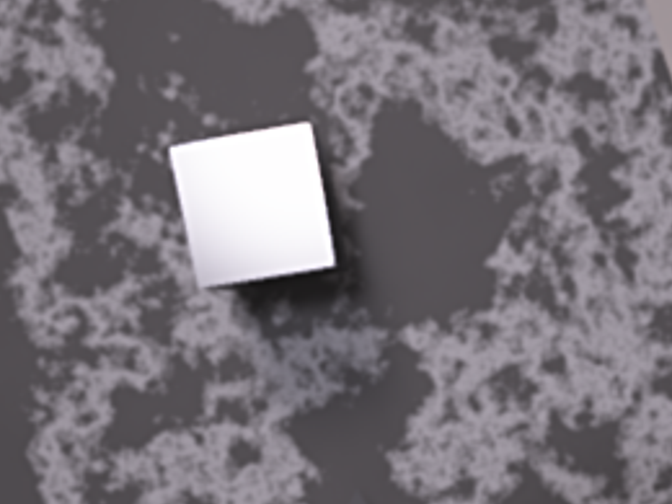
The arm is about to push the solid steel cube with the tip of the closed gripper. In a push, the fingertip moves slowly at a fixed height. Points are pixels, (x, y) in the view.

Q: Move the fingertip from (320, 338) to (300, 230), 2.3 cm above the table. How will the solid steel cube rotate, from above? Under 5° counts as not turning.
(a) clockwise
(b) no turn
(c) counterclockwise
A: c
